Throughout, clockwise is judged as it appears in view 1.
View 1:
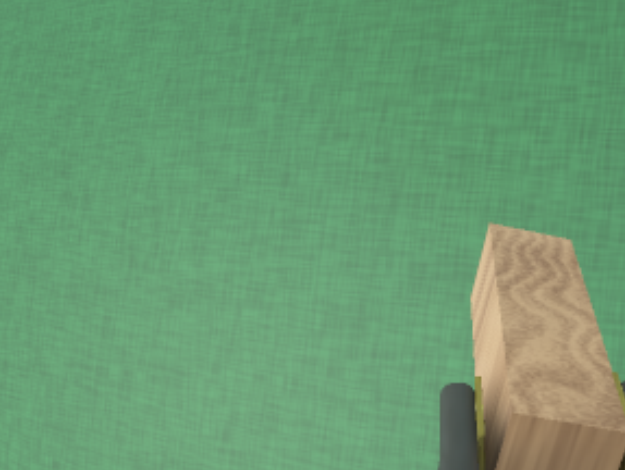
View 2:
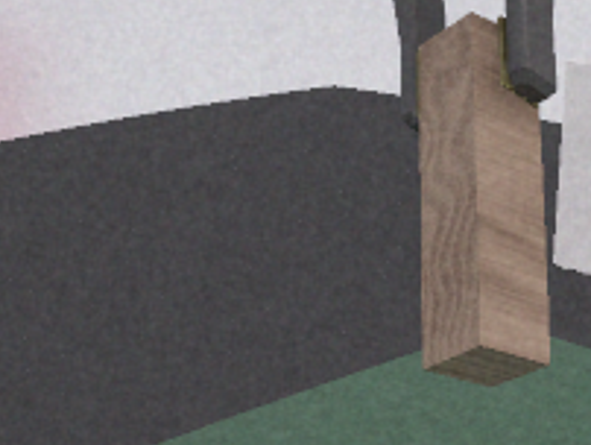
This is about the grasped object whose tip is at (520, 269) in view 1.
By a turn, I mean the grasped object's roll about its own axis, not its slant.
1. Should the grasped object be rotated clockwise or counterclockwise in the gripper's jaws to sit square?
counterclockwise
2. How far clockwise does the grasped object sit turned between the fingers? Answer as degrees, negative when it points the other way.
13
